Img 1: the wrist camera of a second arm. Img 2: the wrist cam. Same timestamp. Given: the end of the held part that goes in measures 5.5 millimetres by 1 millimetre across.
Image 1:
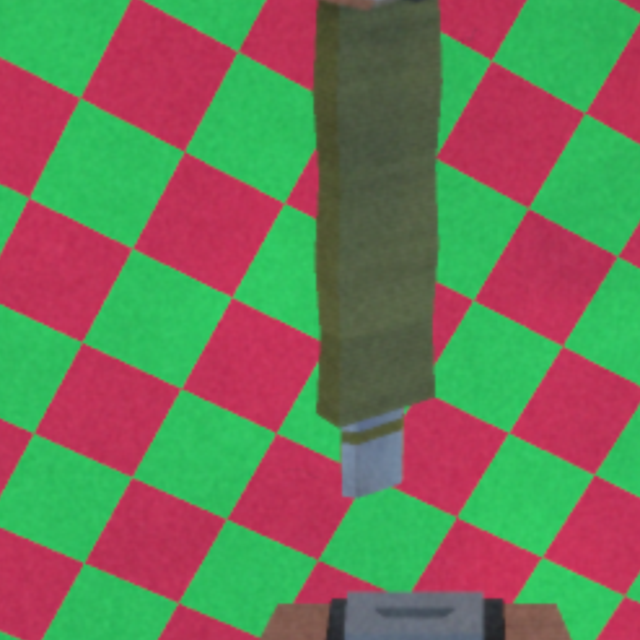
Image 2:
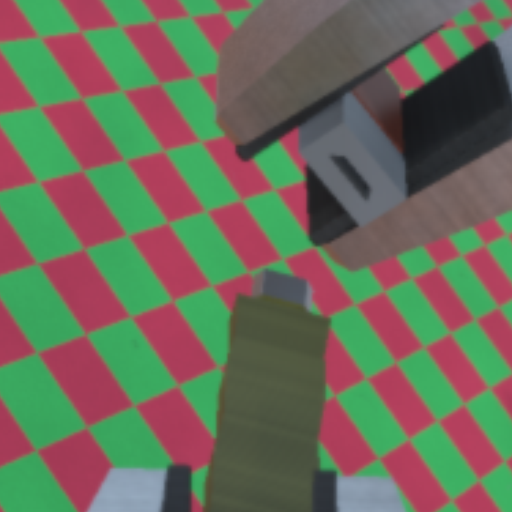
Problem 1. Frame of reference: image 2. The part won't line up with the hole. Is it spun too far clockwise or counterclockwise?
It's spun 37° too far counterclockwise.

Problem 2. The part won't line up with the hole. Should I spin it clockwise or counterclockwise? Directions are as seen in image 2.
Spin it 37° clockwise.

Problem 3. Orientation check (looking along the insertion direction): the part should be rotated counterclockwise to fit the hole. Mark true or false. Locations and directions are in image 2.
False

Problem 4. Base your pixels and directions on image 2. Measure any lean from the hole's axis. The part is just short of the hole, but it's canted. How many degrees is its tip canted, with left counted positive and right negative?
-2°

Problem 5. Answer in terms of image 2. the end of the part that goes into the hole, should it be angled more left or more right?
left

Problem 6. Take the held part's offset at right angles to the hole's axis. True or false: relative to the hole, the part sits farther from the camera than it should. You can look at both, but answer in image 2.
True

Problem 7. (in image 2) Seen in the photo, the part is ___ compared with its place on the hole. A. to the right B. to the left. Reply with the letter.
B

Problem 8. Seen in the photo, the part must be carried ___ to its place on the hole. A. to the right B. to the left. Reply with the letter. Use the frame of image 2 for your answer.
A
